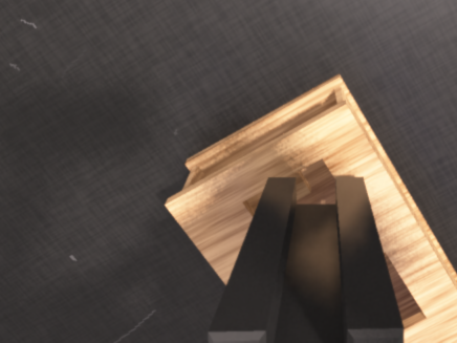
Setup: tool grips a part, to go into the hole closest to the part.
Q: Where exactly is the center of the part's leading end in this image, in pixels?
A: (316, 221)
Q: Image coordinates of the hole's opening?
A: (305, 215)
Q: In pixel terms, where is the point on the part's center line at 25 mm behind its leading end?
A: (315, 245)
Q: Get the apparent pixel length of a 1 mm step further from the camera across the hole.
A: 2.1
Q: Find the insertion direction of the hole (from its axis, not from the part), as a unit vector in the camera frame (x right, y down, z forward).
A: [-0.07, -0.30, 0.95]
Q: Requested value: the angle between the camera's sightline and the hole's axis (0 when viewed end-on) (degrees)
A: 30
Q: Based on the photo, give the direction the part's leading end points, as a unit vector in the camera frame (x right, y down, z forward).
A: [-0.03, -0.11, 0.99]
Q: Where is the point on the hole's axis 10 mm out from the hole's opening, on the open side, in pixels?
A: (305, 228)
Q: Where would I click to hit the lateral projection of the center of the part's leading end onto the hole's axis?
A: (305, 229)
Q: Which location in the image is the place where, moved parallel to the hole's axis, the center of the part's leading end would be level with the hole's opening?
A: (315, 208)
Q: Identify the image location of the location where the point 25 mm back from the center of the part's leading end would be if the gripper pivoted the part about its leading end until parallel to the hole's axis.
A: (317, 257)
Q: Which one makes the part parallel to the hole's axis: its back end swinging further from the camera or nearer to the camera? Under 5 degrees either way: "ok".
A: further
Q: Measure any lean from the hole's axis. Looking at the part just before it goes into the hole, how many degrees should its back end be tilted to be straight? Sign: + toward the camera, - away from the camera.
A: -11°
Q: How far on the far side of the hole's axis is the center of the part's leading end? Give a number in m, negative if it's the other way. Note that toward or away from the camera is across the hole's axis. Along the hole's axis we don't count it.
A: -0.003
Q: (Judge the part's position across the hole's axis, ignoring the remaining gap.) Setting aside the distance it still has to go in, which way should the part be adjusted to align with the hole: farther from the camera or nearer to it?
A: Farther
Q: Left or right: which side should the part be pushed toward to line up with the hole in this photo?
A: left
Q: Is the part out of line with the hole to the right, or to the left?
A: right
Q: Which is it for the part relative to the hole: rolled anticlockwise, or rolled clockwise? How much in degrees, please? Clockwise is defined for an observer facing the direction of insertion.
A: 30 degrees clockwise
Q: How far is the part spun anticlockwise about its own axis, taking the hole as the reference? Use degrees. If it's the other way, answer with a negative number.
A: -30
